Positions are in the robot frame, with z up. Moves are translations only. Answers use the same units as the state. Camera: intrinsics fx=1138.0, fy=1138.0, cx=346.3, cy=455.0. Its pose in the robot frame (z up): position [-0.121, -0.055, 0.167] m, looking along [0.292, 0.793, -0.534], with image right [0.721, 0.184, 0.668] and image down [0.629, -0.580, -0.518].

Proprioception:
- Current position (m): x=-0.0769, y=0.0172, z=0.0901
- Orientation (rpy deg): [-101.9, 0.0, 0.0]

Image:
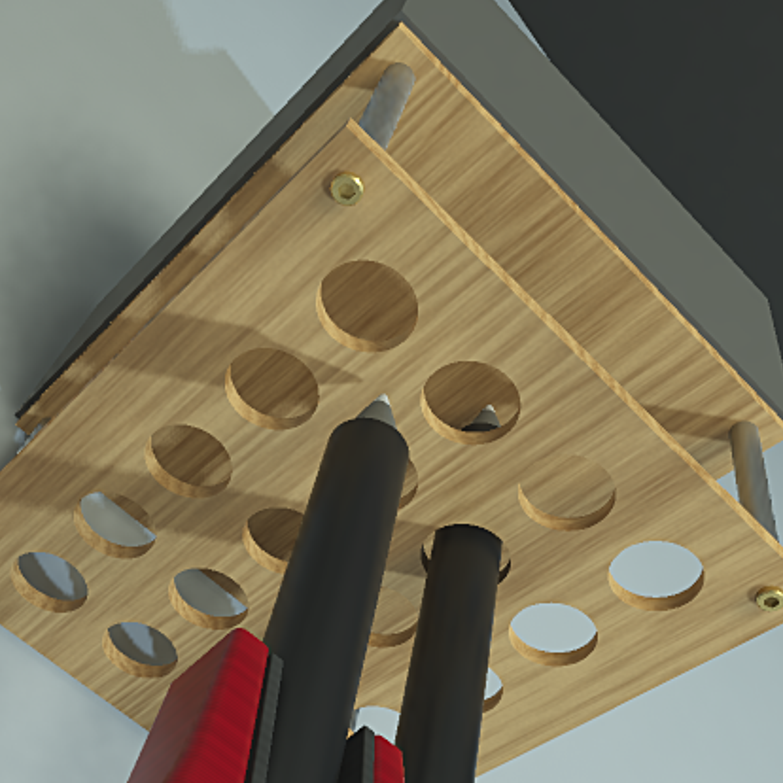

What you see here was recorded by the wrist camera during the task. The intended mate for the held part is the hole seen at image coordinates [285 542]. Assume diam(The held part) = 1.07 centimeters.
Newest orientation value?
[-101.9, 0.0, 0.0]
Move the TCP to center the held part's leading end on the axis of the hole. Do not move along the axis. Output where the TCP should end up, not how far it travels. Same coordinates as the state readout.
x=-0.0671, y=0.0172, z=0.0567
